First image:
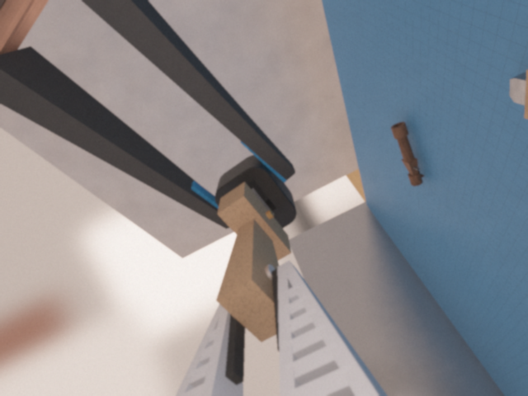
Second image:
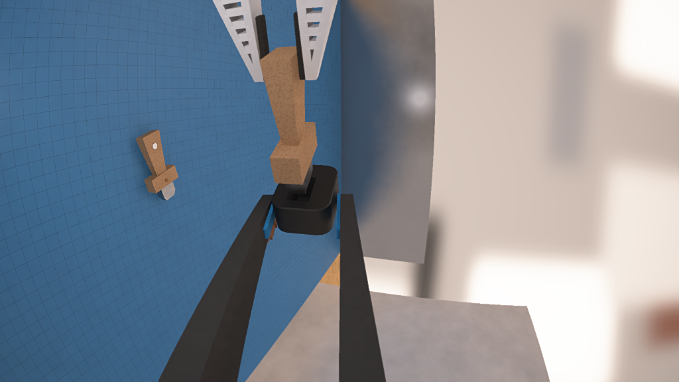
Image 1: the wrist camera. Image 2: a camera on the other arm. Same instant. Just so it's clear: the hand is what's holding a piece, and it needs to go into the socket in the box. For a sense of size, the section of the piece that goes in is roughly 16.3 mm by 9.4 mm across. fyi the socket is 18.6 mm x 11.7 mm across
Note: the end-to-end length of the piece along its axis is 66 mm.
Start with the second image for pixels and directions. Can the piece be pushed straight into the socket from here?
Yes. It's lined up and straight, so guide it straight in.
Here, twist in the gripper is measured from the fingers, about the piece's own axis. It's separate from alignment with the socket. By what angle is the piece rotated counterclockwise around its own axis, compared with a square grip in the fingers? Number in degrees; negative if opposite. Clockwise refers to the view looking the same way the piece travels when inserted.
0
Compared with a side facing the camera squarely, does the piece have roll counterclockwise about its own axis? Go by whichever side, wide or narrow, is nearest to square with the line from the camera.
no
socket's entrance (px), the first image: [255, 200]
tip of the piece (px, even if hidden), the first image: [255, 201]
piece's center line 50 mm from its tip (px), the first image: [256, 274]
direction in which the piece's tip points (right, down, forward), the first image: [-0.03, -0.45, 0.89]
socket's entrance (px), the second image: [301, 188]
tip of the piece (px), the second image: [301, 186]
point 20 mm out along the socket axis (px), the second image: [296, 154]
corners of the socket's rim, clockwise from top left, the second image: [294, 176], [316, 177], [308, 201], [285, 199]
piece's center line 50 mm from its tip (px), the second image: [287, 89]
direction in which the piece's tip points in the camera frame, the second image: [0.04, 0.77, 0.64]
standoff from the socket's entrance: 1 mm
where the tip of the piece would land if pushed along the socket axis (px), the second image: [301, 188]
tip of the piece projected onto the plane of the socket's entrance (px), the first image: [255, 200]
